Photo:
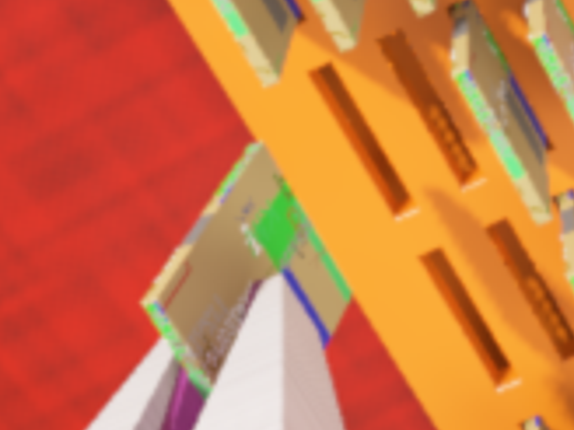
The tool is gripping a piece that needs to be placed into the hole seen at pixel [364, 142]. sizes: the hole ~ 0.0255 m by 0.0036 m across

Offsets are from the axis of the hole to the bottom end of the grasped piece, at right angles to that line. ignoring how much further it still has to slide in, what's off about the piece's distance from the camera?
it's too far

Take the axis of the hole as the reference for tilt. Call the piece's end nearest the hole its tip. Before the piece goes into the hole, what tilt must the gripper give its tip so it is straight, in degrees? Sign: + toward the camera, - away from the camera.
-6°

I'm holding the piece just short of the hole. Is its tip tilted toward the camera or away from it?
Toward the camera.

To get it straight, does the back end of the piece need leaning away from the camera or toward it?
Toward the camera

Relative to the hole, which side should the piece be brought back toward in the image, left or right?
Right

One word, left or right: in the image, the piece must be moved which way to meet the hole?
right

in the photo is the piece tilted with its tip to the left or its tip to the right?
right

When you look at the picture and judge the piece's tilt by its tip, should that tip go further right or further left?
The tip should go further left.
